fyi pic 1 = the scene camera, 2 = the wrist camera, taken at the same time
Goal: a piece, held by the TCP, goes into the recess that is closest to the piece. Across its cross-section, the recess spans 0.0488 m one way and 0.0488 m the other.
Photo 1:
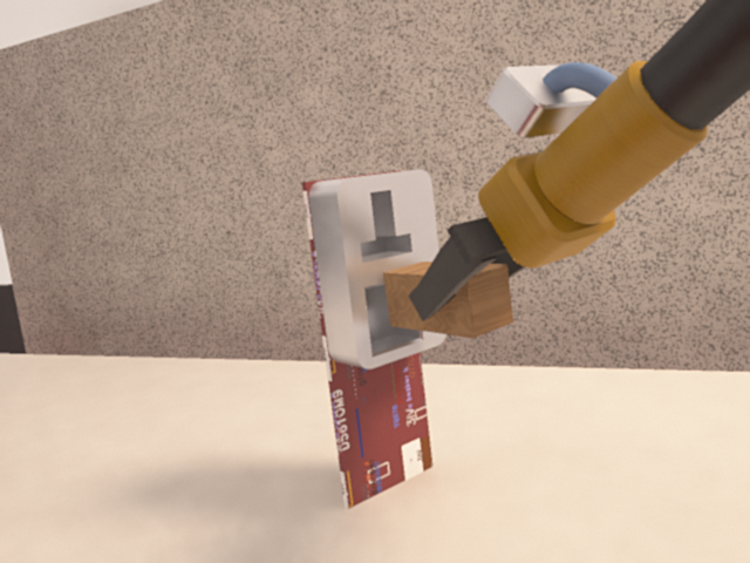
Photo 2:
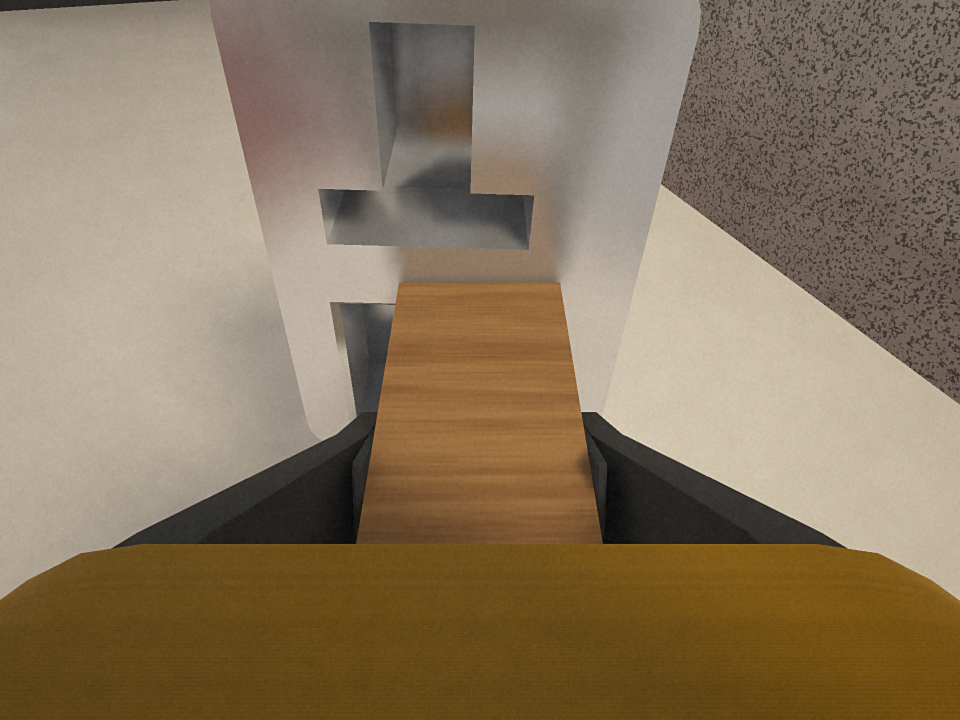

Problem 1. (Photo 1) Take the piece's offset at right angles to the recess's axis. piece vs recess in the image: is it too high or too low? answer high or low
high

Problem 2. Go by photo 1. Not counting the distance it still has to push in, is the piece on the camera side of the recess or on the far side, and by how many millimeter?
On the far side, 9.0 mm.

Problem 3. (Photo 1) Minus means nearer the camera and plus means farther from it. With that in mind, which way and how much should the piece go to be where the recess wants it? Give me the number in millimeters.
-9.0 mm

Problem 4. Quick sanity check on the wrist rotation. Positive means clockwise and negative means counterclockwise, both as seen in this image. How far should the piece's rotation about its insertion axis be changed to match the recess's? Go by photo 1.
2°

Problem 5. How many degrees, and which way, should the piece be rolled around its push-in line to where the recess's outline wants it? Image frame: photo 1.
2° clockwise.

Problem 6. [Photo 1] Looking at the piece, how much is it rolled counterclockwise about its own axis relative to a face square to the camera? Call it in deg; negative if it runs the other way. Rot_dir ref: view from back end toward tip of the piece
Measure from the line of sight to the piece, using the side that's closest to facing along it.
17
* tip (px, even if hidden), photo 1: [406, 293]
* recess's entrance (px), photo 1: [394, 314]
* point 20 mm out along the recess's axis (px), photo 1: [412, 317]
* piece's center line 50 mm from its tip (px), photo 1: [453, 297]
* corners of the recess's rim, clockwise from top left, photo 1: [366, 289], [414, 277], [421, 338], [374, 354]
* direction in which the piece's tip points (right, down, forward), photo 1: [-0.63, -0.05, 0.77]
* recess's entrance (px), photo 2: [431, 375]
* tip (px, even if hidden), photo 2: [479, 341]
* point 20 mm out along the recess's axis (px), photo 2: [427, 427]
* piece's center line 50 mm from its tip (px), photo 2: [479, 490]
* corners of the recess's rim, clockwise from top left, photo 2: [338, 308], [520, 312], [508, 432], [357, 428]
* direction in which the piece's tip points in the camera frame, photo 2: [0.00, -0.68, 0.73]
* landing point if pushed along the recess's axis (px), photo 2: [479, 341]
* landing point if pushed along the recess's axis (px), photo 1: [406, 293]

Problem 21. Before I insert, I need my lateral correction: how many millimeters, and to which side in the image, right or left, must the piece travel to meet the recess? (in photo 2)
13.3 mm, left

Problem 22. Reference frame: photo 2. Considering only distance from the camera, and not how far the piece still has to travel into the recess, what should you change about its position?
Move it farther from the camera

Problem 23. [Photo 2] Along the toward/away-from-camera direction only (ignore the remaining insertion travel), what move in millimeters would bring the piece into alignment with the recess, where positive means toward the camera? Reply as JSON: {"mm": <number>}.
{"mm": -14.4}
